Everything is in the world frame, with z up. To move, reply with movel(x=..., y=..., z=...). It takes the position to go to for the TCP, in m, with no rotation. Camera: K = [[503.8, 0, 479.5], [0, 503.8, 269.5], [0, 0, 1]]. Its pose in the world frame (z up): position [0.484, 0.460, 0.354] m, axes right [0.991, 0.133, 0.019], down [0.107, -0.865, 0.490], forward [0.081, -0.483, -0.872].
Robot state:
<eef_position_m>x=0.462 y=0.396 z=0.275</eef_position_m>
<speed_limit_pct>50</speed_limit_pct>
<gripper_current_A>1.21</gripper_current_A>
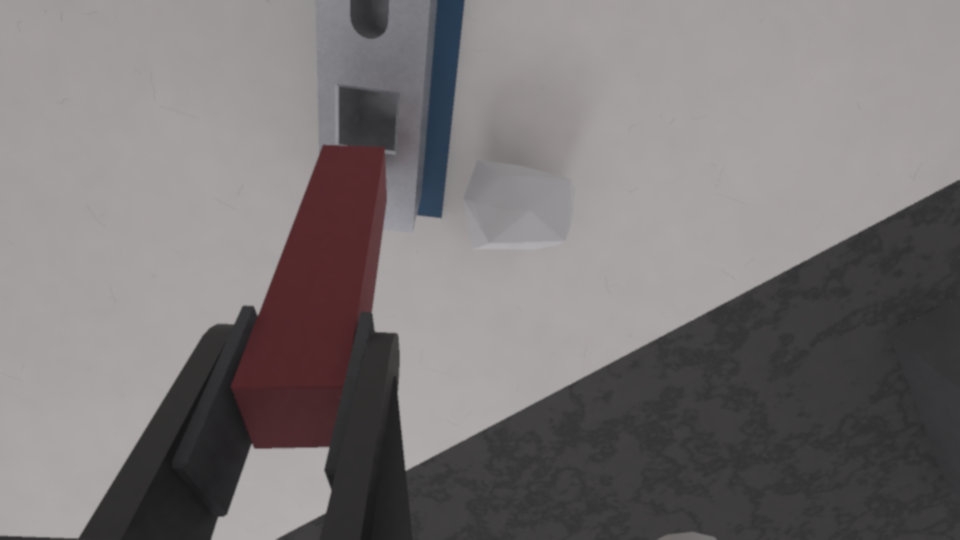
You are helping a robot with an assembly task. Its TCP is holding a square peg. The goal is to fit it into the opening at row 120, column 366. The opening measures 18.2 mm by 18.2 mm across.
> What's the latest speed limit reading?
50%
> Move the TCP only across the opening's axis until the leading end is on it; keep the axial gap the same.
movel(x=0.462, y=0.408, z=0.275)
